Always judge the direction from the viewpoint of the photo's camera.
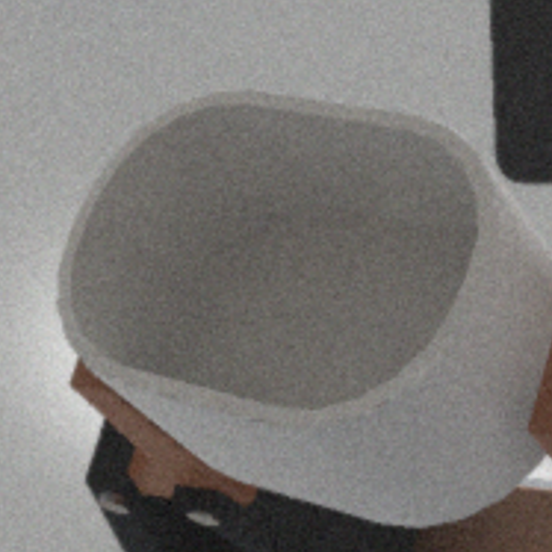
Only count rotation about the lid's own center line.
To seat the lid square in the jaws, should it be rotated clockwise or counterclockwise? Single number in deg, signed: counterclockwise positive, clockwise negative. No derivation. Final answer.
9

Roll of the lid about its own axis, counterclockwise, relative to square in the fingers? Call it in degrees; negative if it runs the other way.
-9
